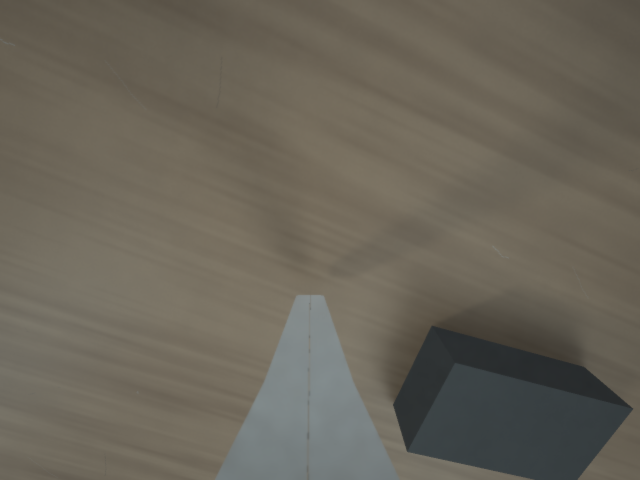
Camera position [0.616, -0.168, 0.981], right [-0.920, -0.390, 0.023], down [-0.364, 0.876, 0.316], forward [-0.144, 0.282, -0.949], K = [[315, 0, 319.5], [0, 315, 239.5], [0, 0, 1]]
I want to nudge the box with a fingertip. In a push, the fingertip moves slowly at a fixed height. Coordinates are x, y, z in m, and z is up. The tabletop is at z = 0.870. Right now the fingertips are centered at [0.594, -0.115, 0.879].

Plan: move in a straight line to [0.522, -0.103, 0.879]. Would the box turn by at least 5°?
No.

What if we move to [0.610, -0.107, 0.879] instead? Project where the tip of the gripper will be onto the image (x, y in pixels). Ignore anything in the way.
[261, 302]

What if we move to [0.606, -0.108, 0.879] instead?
[273, 304]

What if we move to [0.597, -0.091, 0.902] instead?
[271, 396]
